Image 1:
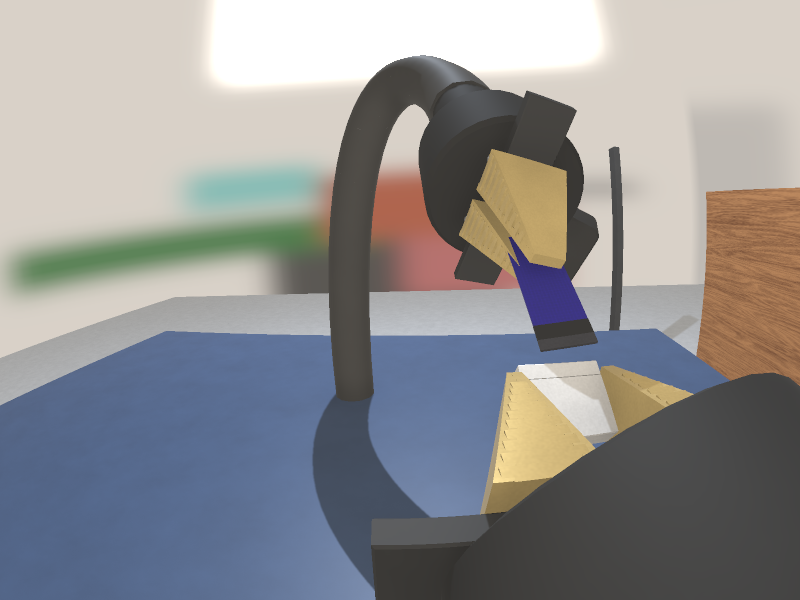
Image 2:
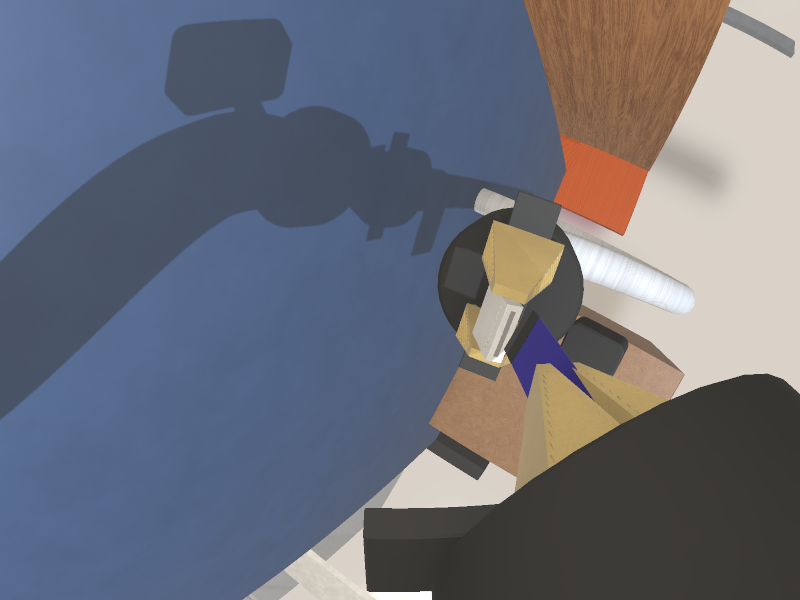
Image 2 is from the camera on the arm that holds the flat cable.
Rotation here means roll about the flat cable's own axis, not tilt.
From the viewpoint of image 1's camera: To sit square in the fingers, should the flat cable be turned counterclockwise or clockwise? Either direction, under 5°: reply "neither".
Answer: Clockwise
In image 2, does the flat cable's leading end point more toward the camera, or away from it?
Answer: Away
